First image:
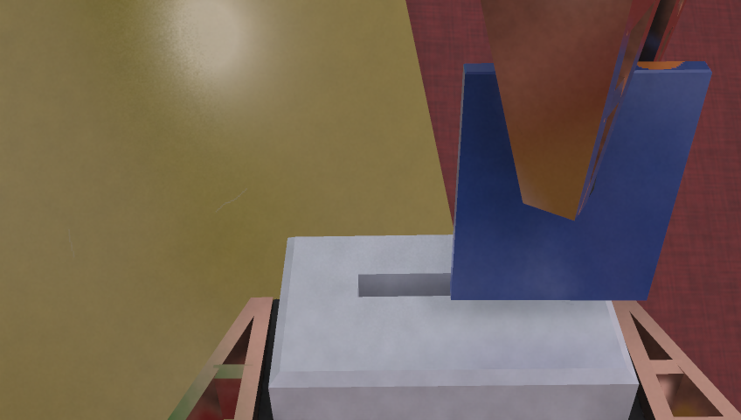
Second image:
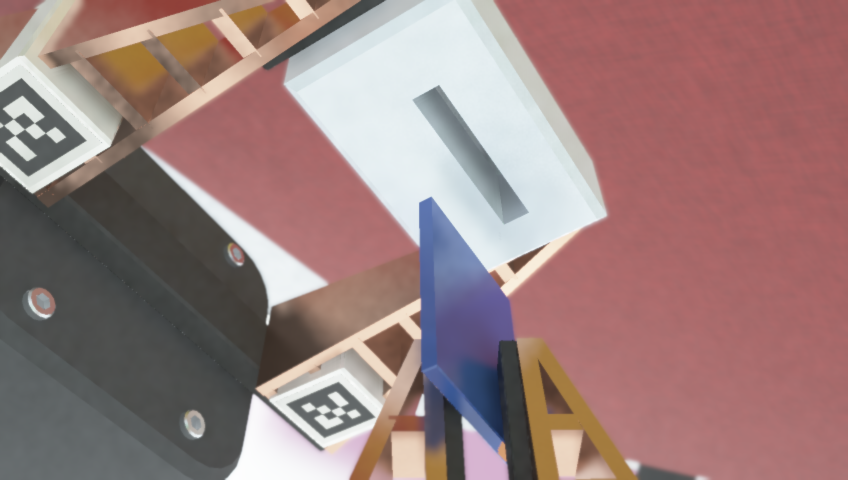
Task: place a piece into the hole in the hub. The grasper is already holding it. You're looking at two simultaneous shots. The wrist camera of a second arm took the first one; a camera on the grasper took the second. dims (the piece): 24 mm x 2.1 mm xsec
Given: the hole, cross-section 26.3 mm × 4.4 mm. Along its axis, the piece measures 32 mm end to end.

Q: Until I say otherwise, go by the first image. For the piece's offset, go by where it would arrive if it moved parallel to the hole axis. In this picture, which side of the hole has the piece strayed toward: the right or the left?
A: It has strayed toward the right.

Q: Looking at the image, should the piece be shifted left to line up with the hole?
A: Yes

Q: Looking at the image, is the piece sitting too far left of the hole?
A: No

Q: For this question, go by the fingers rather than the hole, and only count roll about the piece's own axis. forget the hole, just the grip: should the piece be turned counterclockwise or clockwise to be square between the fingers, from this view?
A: clockwise

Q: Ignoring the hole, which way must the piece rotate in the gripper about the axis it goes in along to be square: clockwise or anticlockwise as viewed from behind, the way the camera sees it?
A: clockwise

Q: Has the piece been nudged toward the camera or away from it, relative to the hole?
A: Toward it

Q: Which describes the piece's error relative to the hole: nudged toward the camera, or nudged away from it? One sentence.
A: It's nudged toward the camera.
